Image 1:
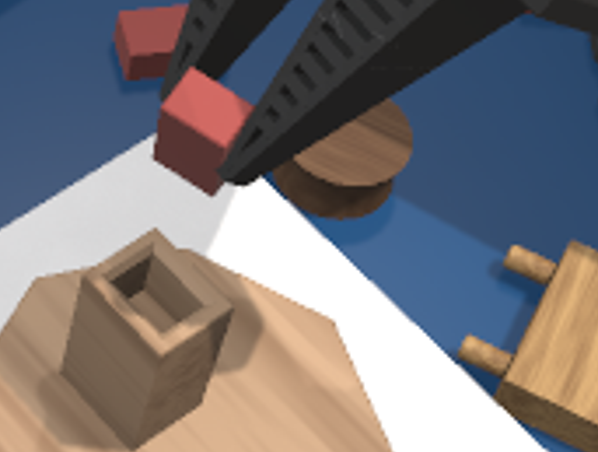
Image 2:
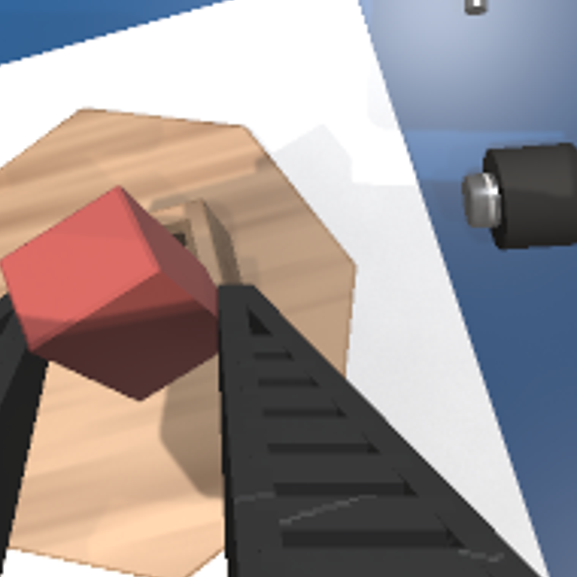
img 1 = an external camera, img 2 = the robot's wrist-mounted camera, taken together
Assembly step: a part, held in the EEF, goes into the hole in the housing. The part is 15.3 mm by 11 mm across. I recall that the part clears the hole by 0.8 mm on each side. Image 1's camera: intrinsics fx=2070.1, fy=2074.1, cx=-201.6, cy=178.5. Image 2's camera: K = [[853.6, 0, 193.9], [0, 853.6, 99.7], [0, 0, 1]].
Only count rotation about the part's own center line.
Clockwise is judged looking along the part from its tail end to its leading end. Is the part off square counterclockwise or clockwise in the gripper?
Counterclockwise

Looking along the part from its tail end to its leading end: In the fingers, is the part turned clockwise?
No

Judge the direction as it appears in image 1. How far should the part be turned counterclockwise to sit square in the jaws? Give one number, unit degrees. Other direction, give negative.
-26

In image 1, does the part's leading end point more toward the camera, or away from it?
Away

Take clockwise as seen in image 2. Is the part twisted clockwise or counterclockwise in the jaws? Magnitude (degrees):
Counterclockwise, 26°
